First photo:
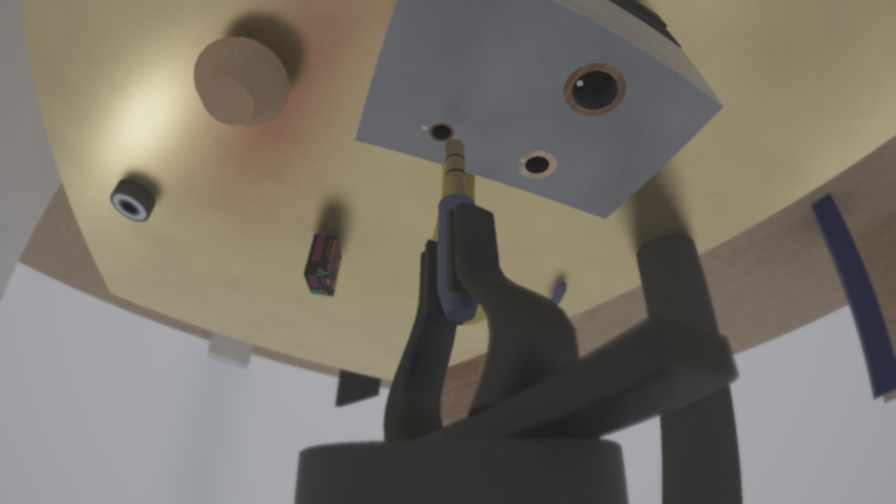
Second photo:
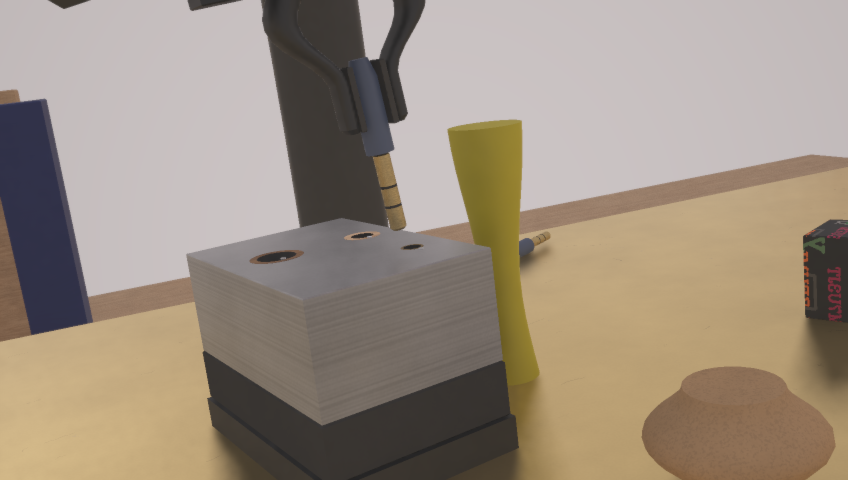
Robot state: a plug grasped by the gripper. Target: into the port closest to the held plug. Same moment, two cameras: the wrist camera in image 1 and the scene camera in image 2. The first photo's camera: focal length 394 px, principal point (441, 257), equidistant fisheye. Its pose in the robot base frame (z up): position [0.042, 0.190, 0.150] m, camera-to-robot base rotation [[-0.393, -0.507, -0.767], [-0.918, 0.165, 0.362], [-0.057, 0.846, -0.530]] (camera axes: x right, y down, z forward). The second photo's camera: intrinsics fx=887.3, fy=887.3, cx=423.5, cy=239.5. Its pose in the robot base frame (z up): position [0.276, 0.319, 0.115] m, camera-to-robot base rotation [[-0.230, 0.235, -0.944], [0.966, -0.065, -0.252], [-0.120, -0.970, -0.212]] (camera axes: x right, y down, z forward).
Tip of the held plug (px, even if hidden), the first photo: (454, 144)
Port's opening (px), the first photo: (441, 132)
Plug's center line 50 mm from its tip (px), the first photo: (459, 264)
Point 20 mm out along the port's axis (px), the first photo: (438, 172)
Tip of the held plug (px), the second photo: (399, 229)
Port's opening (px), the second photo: (412, 247)
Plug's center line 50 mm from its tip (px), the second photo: (367, 99)
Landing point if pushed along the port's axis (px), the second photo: (401, 246)
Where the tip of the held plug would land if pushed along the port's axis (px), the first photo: (455, 131)

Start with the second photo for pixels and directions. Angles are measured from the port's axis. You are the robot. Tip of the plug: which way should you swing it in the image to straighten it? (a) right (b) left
b

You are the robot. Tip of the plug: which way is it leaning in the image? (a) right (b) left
a

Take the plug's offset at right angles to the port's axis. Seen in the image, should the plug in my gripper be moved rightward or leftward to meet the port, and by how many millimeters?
Rightward, 4.0 mm

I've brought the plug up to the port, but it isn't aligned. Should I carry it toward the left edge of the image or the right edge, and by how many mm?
The right edge, 4.0 mm

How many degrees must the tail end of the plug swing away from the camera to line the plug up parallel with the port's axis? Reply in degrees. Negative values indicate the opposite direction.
2.3

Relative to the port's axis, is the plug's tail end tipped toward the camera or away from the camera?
Toward

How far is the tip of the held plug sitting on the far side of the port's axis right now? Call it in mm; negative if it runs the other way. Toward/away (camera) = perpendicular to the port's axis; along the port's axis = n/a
2.5
